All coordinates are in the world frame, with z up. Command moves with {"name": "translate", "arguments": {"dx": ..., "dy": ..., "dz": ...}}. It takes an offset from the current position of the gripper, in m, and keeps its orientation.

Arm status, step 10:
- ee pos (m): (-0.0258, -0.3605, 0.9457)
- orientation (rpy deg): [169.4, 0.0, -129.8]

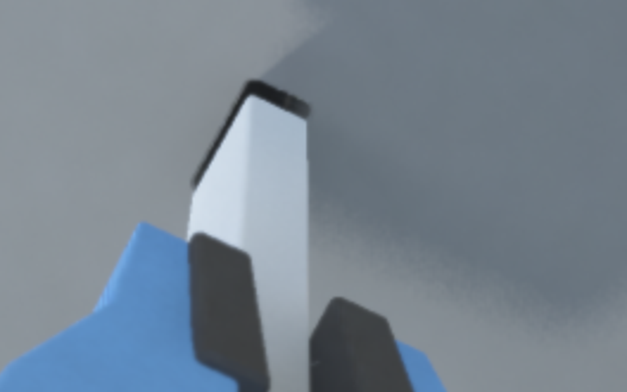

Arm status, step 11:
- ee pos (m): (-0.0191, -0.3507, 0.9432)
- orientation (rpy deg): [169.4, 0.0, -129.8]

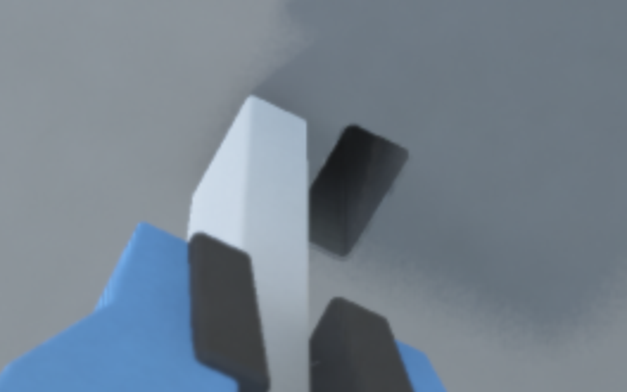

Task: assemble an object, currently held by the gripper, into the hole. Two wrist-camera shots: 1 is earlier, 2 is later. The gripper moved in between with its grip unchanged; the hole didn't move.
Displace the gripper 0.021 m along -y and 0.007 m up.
{"name": "translate", "arguments": {"dx": 0.0000, "dy": -0.0210, "dz": 0.0070}}
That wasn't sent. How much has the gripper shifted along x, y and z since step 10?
(0.0067, 0.0098, -0.0025)
